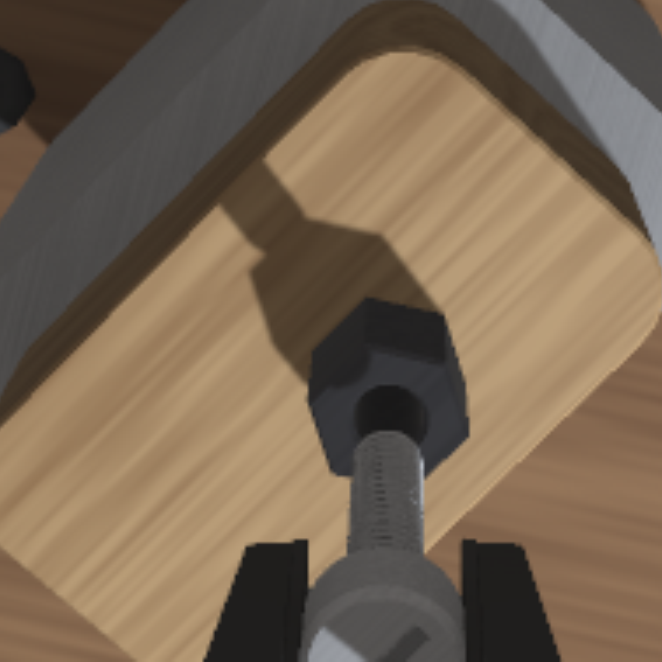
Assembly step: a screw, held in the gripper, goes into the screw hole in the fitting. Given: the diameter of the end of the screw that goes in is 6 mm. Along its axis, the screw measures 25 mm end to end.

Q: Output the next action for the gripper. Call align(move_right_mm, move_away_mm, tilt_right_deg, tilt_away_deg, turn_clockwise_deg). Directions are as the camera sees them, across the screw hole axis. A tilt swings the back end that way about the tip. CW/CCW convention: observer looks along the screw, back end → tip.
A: align(0.0, 0.0, 0, 0, 0)

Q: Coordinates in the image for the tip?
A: (387, 461)

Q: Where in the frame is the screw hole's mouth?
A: (388, 420)

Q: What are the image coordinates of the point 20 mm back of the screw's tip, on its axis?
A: (383, 623)

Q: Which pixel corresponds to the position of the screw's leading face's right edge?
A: (422, 461)

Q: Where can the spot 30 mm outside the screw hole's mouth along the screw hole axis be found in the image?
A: (384, 661)

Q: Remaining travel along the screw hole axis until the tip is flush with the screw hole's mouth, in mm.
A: 6.3 mm

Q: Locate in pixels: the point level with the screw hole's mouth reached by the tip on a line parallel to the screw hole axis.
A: (388, 420)

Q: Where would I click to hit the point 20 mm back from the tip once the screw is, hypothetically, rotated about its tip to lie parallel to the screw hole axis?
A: (384, 624)

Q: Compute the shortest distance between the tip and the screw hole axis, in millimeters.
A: 0.0 mm

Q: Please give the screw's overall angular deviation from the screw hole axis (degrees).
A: 0.2°
